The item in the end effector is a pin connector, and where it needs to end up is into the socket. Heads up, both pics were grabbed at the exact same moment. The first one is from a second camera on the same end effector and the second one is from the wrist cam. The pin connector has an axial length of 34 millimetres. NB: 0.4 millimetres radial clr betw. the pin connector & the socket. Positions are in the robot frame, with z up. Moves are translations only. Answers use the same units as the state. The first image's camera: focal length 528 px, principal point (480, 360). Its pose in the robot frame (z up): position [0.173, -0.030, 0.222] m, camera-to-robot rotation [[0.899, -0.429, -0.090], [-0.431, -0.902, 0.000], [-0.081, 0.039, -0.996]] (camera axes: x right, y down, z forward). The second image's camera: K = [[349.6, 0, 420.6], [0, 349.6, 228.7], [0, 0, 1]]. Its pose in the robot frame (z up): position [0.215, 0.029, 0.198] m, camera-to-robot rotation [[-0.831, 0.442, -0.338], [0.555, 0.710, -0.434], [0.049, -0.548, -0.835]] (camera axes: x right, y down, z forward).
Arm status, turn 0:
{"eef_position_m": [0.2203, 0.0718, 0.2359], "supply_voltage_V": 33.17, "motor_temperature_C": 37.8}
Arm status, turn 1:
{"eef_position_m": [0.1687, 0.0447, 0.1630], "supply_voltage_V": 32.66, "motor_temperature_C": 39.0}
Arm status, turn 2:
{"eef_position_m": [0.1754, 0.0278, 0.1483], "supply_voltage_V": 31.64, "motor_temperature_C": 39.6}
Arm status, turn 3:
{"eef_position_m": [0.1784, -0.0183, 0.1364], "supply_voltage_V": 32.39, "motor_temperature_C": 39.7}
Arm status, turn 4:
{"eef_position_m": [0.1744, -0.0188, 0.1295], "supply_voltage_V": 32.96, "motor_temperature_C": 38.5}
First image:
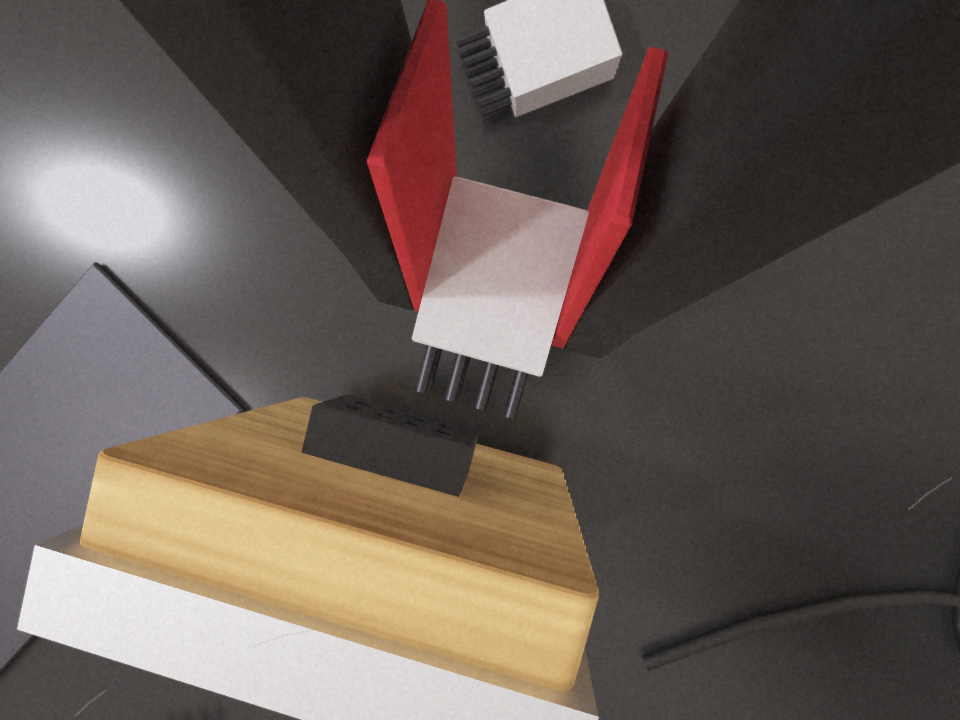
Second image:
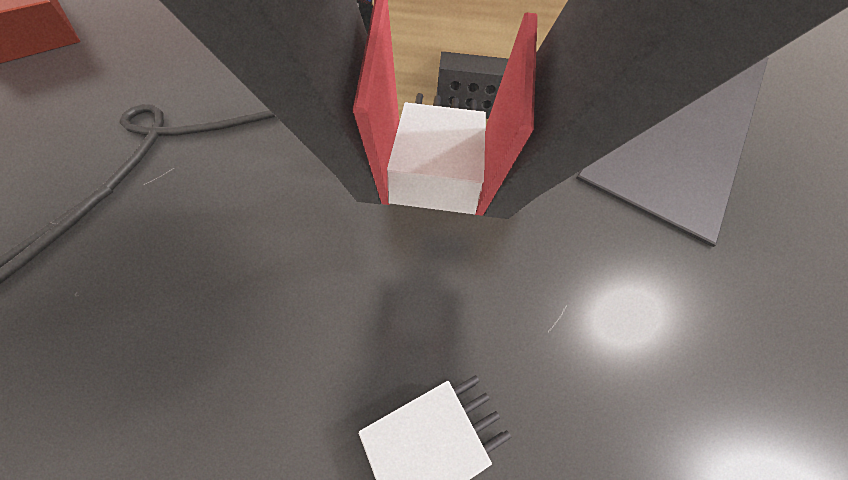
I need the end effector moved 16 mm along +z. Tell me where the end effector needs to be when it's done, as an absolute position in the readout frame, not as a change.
[0.1744, -0.0188, 0.1455]

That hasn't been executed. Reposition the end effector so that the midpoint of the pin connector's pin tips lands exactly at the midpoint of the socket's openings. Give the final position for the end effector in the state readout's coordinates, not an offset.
[0.1635, -0.0166, 0.1304]

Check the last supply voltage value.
32.96 V
